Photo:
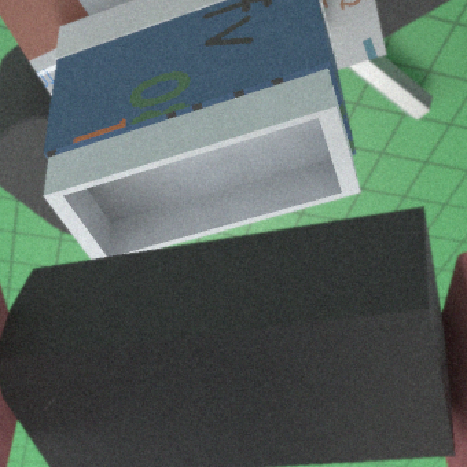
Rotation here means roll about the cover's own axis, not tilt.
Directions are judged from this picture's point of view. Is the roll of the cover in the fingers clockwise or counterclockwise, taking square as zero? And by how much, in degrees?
16.8° counterclockwise
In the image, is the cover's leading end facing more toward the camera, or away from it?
away
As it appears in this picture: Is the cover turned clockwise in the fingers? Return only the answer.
no
